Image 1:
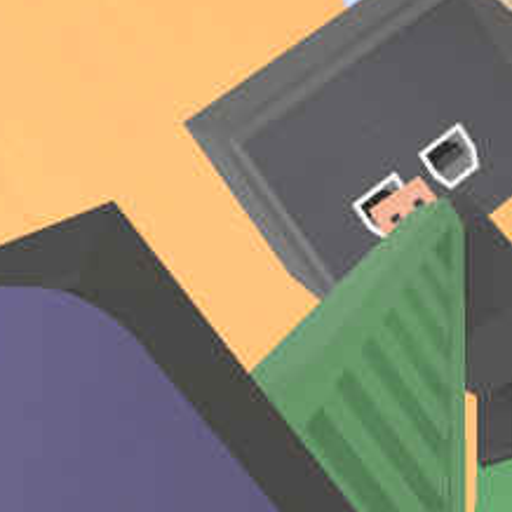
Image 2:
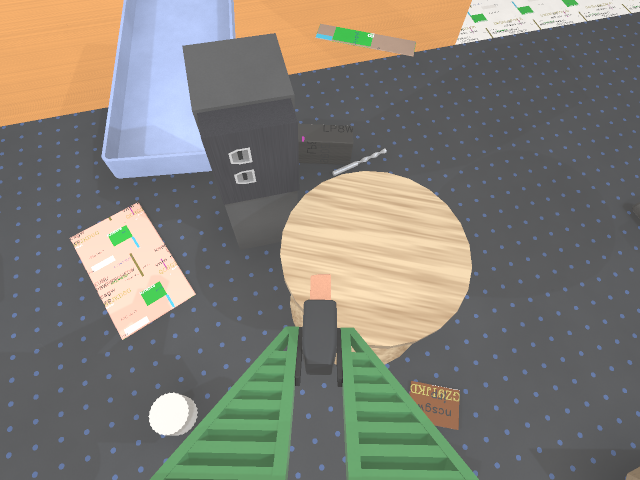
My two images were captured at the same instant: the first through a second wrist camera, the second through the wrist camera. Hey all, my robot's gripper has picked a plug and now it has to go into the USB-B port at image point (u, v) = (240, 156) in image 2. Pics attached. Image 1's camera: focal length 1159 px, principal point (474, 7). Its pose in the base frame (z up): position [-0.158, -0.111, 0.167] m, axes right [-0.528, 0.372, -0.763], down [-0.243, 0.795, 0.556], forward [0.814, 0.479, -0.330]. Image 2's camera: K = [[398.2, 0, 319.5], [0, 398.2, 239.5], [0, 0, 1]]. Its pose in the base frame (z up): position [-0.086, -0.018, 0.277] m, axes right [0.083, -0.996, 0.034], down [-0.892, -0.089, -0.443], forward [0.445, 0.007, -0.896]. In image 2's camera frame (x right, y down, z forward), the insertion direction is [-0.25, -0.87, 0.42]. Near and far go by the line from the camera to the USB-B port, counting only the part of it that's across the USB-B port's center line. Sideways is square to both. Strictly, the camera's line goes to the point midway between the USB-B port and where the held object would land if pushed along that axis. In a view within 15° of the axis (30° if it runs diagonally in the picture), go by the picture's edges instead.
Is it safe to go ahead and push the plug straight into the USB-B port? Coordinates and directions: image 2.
No. Tilt the plug's rear end 15° to the right and 11° further from the camera, pivoting on its tip. Shift the plug 21 mm to the left and 10 mm further from the camera. Then slide it straight in.
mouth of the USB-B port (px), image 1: (387, 208)
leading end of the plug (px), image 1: (405, 211)
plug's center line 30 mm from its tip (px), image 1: (492, 329)
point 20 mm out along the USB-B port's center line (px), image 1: (421, 222)
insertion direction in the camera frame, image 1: [-0.38, 0.03, 0.93]
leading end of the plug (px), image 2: (320, 279)
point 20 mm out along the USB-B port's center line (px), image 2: (247, 192)
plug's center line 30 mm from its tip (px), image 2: (319, 358)
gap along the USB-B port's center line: 72 mm
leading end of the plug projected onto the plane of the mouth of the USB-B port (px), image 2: (281, 132)
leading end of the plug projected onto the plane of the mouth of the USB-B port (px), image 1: (284, 161)
